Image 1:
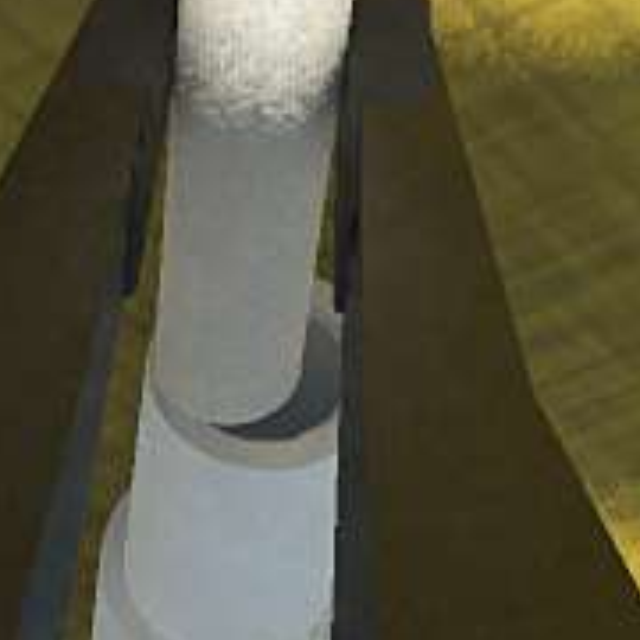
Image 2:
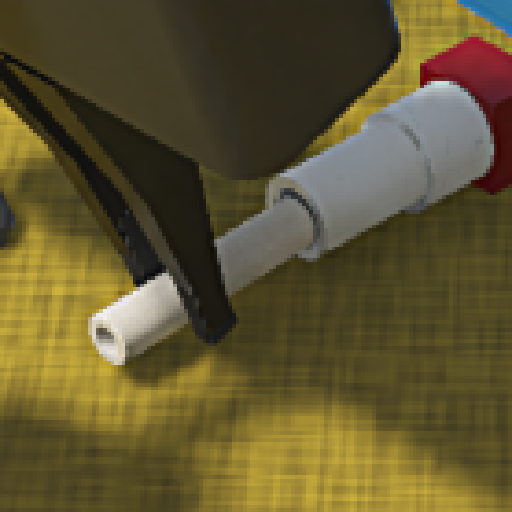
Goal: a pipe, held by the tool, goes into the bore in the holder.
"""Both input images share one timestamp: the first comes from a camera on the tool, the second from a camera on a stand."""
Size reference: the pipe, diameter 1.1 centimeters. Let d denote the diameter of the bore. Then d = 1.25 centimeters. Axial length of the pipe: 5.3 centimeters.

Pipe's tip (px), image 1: (228, 363)
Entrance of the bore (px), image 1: (268, 364)
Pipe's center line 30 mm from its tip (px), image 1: (256, 86)
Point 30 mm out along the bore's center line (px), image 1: (315, 107)
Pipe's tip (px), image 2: (297, 221)
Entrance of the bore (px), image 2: (295, 218)
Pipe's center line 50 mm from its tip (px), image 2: (117, 334)
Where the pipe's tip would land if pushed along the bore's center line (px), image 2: (305, 216)
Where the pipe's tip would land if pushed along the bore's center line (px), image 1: (225, 381)

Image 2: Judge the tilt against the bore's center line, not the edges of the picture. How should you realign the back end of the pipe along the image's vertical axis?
Tilt it up

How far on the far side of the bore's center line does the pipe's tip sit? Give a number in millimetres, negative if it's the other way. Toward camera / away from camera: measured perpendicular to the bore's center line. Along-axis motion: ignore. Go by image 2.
-3.6

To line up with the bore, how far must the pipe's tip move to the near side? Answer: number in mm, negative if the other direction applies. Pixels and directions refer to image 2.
-3.6
